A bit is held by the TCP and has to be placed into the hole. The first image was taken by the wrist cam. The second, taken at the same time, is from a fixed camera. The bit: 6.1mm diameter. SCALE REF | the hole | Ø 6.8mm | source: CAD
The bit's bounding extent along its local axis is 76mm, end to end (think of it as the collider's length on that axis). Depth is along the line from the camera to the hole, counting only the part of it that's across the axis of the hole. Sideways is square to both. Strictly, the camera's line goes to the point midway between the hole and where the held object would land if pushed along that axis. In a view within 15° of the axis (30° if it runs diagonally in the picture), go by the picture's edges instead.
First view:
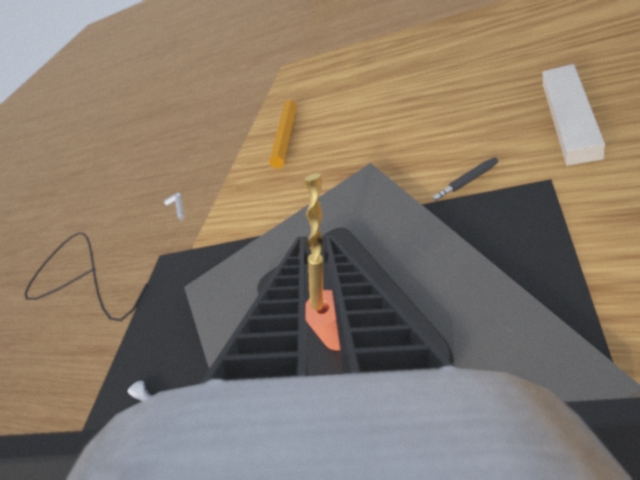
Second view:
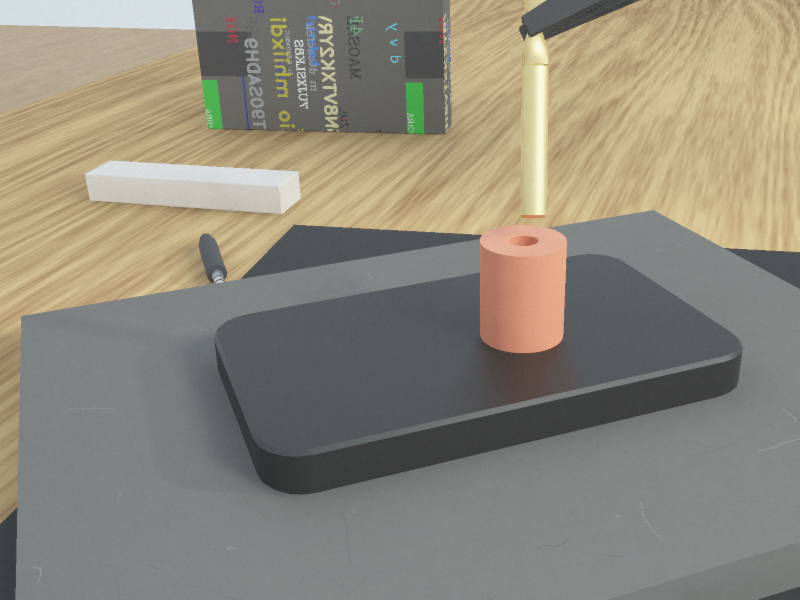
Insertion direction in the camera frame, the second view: [0.04, 0.91, 0.42]
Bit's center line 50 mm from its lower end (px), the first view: [314, 231]
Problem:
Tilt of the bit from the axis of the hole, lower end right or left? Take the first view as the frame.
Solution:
Left
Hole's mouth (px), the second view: [523, 240]
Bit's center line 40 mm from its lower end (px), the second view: [535, 40]
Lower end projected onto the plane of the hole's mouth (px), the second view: [533, 241]
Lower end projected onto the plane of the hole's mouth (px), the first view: [321, 312]
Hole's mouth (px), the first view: [322, 307]
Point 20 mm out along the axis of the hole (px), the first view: [306, 284]
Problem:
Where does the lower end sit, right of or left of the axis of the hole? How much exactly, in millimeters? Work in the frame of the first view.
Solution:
Left, 2 mm
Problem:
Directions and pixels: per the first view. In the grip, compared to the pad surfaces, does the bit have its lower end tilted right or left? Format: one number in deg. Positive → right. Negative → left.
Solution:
0
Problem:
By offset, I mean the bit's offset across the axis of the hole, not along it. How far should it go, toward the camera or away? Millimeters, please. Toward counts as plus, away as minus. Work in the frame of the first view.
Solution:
-2 mm
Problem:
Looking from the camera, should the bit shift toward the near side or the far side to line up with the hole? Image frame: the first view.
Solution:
Far side
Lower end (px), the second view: [533, 217]
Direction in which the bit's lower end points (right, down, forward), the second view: [0.00, 1.00, 0.06]
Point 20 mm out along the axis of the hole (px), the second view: [524, 156]
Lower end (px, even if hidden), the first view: [316, 305]
